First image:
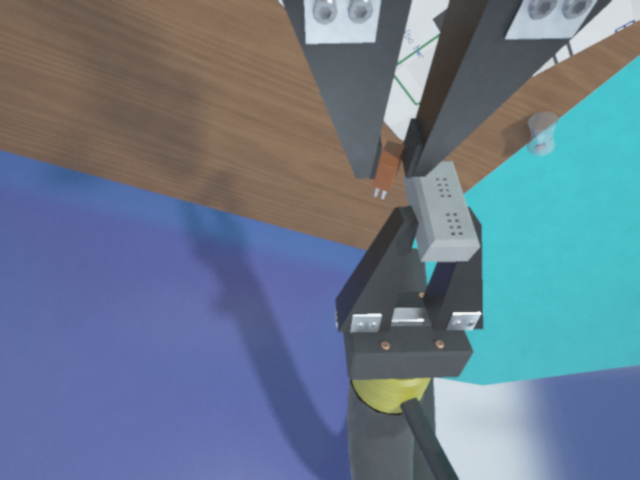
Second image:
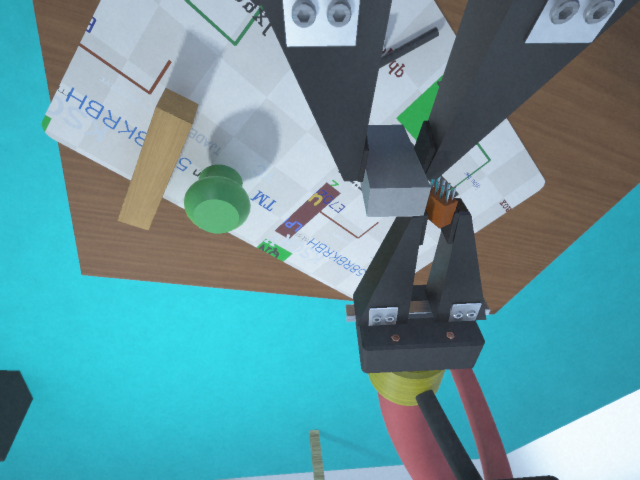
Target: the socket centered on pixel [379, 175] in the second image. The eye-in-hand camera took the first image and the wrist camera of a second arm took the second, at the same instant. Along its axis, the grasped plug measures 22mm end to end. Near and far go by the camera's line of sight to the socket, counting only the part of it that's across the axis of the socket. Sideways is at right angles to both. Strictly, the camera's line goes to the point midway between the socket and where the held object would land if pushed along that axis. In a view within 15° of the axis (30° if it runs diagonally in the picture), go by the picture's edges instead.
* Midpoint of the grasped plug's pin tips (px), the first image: (383, 188)
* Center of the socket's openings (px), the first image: (443, 187)
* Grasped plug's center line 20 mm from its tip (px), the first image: (390, 157)
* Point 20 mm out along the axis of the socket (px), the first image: (459, 156)
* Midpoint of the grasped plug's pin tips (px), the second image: (443, 182)
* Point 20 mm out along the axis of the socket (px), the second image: (374, 208)
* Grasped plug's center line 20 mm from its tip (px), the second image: (435, 214)
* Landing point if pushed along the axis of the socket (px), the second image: (445, 178)
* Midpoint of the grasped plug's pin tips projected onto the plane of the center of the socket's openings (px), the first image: (382, 192)

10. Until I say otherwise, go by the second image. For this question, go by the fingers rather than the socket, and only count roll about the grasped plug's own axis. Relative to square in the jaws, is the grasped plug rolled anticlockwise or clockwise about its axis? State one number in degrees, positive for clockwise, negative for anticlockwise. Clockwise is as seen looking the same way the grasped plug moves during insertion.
26

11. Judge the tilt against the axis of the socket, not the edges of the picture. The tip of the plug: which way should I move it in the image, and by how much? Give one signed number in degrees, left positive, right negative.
-2°

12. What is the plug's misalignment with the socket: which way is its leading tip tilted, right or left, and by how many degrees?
Left, 2 degrees

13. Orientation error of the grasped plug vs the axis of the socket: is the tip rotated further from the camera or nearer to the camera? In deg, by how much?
Nearer, 2°

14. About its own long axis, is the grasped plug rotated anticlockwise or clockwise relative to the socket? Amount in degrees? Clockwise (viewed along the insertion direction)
Clockwise, 26°

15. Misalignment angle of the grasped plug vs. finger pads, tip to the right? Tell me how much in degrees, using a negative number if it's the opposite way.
0

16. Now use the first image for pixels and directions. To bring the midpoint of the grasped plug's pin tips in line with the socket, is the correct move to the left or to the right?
Right

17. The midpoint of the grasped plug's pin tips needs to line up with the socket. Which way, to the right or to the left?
Right
